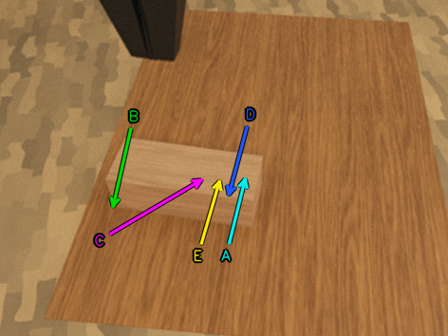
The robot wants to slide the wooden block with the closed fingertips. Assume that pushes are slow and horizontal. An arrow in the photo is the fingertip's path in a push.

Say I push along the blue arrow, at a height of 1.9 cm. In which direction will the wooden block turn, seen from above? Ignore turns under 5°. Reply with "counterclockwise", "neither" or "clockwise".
clockwise
